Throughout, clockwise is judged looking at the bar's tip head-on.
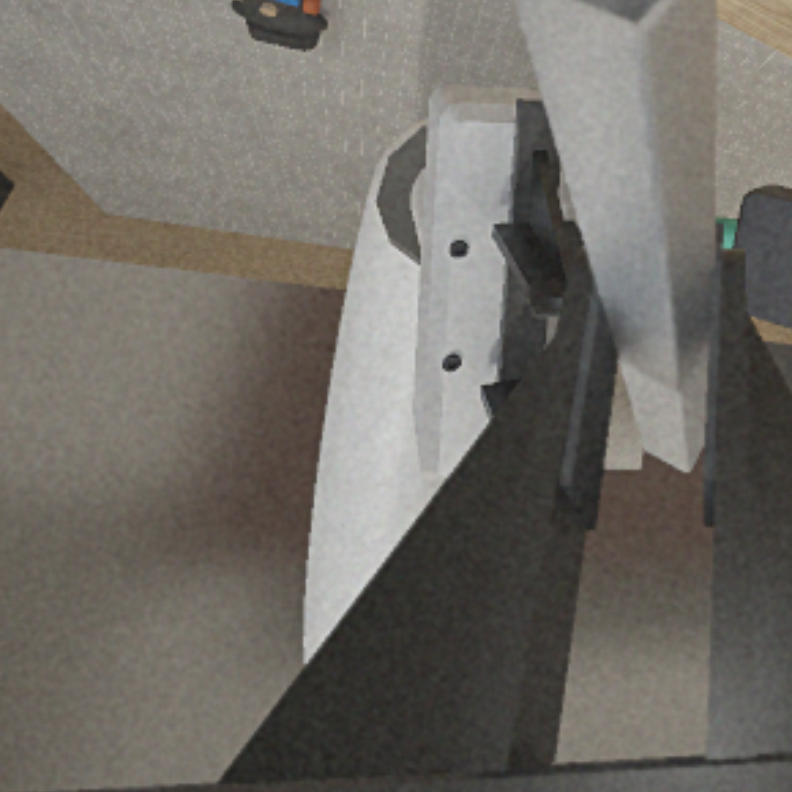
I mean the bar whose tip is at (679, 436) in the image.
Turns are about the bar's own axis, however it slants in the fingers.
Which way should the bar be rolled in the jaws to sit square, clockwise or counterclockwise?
Clockwise
